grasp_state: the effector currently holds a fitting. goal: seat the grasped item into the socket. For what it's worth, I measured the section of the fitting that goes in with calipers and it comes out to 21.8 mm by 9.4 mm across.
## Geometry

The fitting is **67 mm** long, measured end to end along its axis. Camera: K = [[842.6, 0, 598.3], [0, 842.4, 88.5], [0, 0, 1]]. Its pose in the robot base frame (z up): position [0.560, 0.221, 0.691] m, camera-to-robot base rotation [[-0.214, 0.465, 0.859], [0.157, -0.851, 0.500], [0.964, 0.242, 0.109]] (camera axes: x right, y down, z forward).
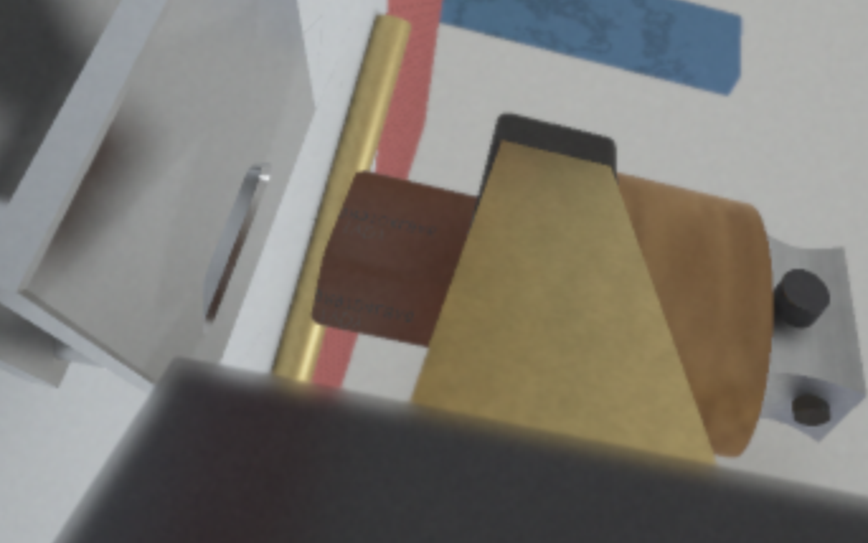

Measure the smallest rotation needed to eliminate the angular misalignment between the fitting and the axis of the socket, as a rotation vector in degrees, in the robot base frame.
[0, 0, 0]
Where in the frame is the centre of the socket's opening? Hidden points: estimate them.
(234, 235)
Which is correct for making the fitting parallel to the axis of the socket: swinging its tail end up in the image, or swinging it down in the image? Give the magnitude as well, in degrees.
0°
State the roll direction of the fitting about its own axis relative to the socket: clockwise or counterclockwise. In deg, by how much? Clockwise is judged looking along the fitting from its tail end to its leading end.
17° clockwise
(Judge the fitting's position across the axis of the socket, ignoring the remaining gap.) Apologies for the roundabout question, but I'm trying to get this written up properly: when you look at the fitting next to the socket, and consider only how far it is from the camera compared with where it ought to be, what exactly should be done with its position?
Move it farther from the camera
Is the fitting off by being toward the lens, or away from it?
Toward the lens, 9.4 mm.
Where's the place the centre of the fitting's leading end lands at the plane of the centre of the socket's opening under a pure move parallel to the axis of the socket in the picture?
(224, 205)
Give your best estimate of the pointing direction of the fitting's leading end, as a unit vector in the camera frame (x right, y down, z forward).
[-0.96, -0.24, -0.11]
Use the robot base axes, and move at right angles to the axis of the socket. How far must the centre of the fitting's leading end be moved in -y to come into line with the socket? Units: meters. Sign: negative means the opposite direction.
0.0007
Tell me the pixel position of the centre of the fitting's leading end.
(339, 231)
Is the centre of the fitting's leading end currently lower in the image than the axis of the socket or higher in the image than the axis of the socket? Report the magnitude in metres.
0.0034 m higher
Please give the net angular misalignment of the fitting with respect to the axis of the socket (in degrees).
0
